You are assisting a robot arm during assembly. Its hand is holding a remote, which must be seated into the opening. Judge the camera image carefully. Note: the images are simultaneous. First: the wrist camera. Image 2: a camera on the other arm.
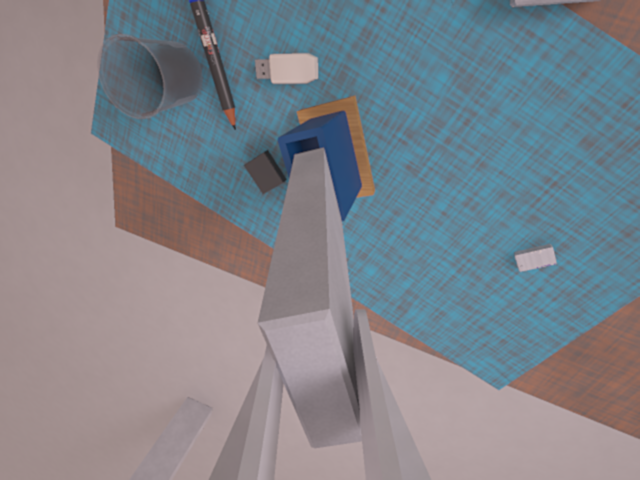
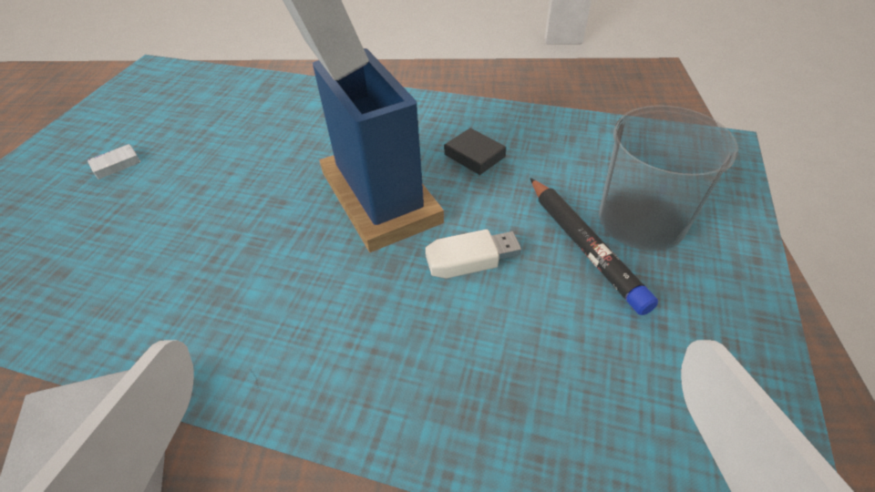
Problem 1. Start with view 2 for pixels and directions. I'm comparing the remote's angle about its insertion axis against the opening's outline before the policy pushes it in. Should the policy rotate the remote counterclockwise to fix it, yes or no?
Yes.
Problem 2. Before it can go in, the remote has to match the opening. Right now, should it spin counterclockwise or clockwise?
counterclockwise
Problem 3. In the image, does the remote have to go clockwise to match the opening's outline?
No.
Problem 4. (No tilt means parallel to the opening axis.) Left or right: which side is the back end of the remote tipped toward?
Left
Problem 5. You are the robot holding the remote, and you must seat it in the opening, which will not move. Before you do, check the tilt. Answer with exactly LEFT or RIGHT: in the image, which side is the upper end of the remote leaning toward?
LEFT
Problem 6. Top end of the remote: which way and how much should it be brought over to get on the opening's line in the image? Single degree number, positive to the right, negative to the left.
16°
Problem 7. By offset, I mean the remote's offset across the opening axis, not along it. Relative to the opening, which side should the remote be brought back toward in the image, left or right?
Right
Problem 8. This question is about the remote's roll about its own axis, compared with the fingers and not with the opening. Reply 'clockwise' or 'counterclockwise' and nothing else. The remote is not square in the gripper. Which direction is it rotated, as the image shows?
counterclockwise
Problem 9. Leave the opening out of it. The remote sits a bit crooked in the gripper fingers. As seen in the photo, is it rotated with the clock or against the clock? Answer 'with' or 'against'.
against
